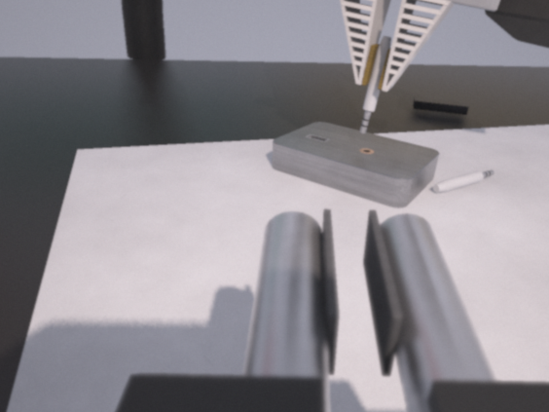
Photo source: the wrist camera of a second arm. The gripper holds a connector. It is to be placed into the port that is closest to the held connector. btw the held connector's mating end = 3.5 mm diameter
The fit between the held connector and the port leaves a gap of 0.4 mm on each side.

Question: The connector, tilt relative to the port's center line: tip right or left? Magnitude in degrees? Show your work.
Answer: Tip at [362, 133]
50 mm back along its center line: [385, 42]
If it were straight, that would be at [375, 41]
The difference has a component of 10.8 px right
At about 1.92 px/mm, that's 10.8 / 1.92 = 5.6 mm
Its back end leans asin(5.6 / 50) = 6° that way, so its tip points left
=> left, 6°

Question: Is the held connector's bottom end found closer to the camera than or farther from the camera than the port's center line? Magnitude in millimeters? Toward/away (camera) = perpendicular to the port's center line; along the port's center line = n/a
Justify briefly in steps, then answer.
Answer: Tip at [362, 133], port at [366, 151]
Gap along the axis ≈ 9.5 mm
Pushed straight in, it lands at [360, 148]
Its miss has a component of 1.7 px farther from the camera
Scale that way ≈ 0.57 px/mm
Offset = 1.7 / 0.57 = 3.0 mm
=> farther, 3.0 mm

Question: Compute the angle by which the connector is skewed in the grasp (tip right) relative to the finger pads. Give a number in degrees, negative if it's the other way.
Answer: 0

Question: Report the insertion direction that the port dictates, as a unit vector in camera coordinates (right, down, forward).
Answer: [-0.06, 0.87, 0.48]

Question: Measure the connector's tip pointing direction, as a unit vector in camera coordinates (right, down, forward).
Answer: [-0.18, 0.87, 0.47]
